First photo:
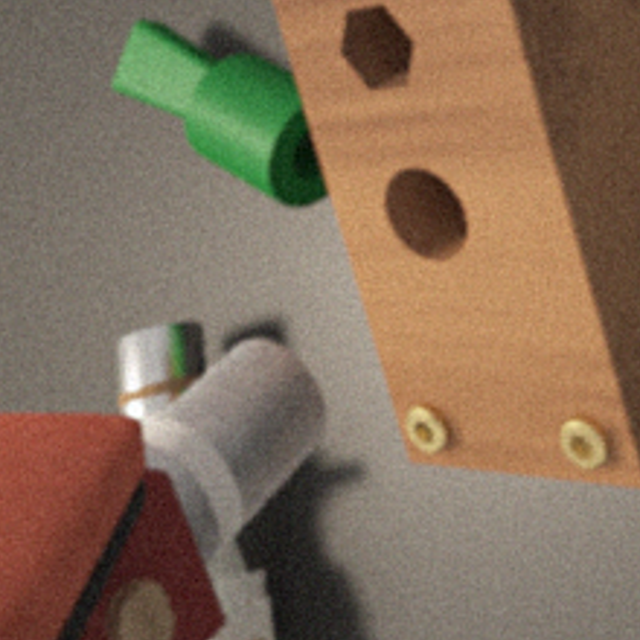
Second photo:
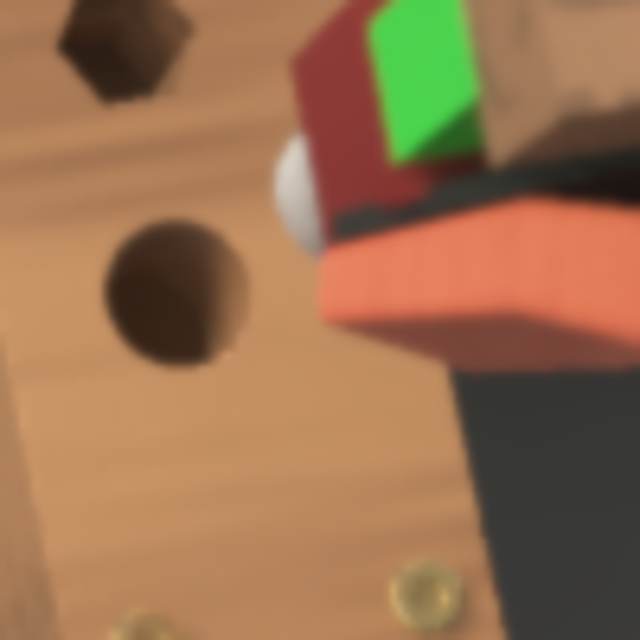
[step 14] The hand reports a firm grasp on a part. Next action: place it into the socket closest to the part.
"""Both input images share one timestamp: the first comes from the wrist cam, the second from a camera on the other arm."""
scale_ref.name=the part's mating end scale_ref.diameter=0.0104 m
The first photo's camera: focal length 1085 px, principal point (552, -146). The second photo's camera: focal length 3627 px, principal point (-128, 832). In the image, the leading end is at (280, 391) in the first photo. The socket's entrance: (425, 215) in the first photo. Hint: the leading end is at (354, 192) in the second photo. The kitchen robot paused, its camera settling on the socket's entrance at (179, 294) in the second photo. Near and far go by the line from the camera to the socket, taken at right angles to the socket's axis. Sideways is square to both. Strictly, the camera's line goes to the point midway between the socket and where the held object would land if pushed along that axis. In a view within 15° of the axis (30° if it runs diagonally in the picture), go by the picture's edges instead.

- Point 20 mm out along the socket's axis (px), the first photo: (299, 318)
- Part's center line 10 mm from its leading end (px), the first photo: (189, 480)
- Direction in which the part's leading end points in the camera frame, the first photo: [0.48, -0.26, 0.84]
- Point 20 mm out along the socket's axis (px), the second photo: (244, 216)
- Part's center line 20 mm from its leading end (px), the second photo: (440, 120)
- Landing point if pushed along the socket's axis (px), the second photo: (251, 304)
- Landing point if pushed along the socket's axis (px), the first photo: (466, 228)
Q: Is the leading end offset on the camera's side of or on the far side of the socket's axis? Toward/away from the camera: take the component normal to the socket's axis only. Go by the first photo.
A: Camera's side
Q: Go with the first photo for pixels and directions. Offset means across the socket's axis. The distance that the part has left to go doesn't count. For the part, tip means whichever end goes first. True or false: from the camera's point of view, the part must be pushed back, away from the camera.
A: True
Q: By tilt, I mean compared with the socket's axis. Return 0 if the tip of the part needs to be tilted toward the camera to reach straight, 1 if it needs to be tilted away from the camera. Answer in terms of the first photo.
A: 1
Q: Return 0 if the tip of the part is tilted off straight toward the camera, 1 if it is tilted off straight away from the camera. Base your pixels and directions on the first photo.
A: 0
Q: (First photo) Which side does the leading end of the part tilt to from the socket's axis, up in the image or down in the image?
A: Up
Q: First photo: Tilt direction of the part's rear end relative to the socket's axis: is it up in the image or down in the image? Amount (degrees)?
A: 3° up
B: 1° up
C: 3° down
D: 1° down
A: C
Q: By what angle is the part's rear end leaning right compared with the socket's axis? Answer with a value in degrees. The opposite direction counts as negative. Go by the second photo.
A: 0
